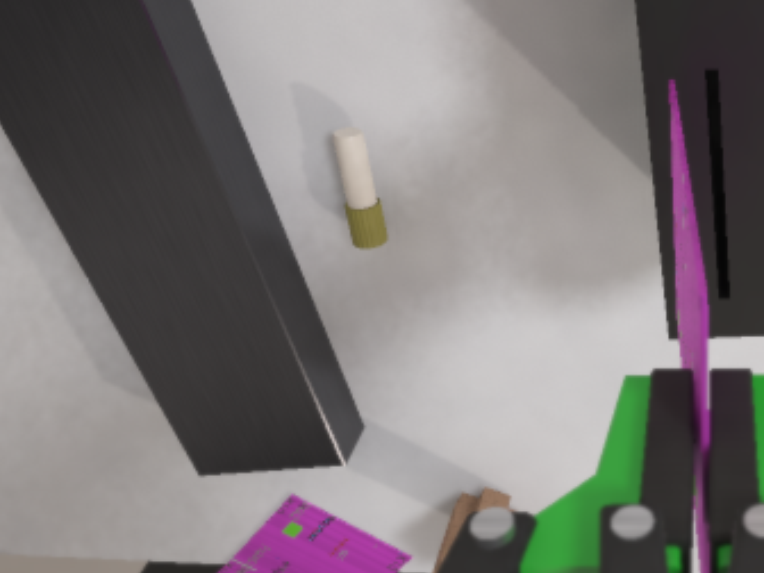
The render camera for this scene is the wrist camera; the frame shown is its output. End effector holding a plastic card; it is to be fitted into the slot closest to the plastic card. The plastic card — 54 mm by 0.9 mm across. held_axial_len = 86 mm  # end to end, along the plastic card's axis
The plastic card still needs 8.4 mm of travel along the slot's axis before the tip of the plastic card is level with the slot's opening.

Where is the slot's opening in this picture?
(718, 193)
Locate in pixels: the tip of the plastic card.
(675, 206)
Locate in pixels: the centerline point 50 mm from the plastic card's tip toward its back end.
(689, 331)
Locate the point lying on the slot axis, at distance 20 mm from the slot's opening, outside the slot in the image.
(719, 238)
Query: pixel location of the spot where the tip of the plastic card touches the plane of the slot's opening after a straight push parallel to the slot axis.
(676, 188)
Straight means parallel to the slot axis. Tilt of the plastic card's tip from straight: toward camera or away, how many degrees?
Away, 4.0°
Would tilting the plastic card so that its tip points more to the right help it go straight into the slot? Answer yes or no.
yes
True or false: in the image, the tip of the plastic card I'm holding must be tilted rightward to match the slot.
True
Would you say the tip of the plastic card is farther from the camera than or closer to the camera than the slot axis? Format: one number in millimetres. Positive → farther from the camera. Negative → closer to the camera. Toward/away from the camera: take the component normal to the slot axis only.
-0.8
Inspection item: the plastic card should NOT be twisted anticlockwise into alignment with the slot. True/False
False
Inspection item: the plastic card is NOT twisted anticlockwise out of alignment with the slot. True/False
True
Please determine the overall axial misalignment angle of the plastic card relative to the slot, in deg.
6.0°
